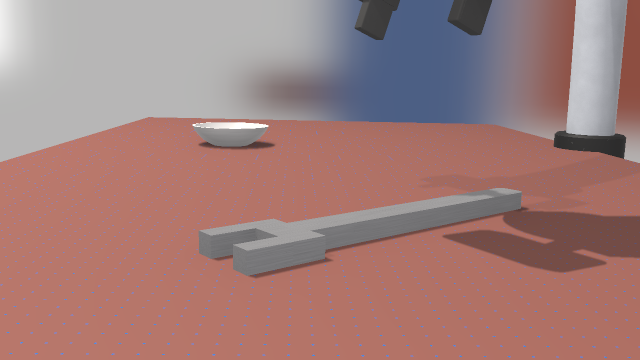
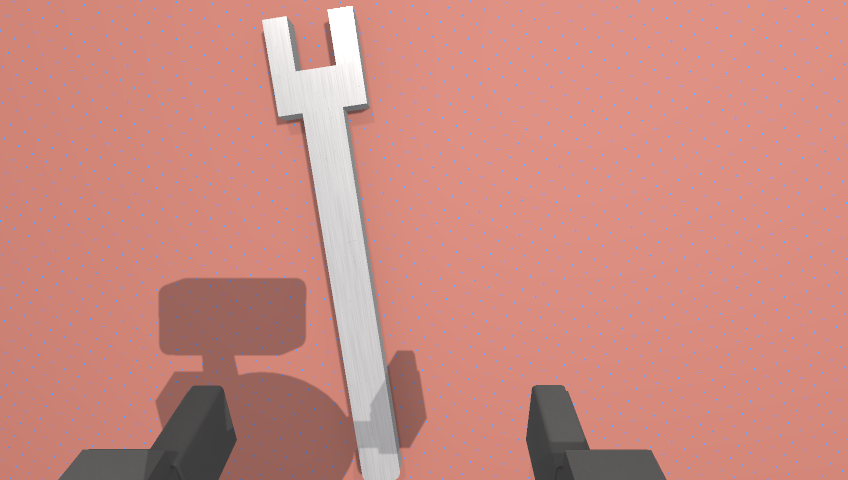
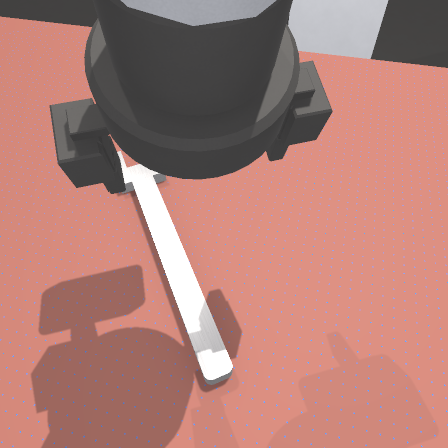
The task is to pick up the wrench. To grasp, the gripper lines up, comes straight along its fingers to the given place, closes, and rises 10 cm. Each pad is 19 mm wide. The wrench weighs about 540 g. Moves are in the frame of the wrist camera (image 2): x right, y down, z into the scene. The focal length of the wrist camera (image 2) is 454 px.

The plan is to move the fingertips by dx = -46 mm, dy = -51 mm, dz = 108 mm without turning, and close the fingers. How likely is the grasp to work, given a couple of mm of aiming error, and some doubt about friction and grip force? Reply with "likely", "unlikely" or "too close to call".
likely

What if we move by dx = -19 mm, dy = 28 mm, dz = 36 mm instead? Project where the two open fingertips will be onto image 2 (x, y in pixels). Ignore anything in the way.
(221, 452) and (453, 452)

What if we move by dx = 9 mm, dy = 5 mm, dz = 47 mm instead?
(306, 380) and (523, 379)

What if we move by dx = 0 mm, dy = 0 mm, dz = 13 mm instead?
(248, 398) and (519, 398)

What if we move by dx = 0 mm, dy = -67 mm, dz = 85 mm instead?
(307, 201) and (486, 200)
